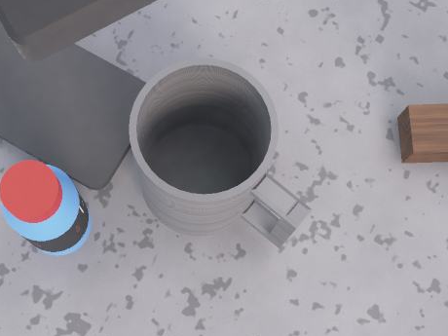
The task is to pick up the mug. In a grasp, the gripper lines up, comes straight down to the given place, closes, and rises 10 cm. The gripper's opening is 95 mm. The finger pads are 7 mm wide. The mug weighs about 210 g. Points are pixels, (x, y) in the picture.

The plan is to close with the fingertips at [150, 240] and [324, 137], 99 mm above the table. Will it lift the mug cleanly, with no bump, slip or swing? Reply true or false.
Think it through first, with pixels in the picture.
Way in: clear.
The fingers overlap it by 3 mm from their tips.
They meet a corner or a slope.
That's too steep for friction to hold.
Answer: false
